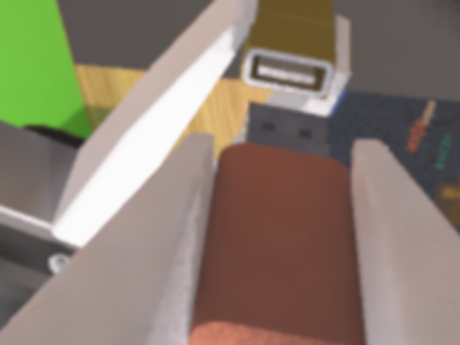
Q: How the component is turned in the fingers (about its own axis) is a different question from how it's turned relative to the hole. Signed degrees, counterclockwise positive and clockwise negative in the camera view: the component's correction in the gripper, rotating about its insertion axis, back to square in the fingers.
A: 10.3°
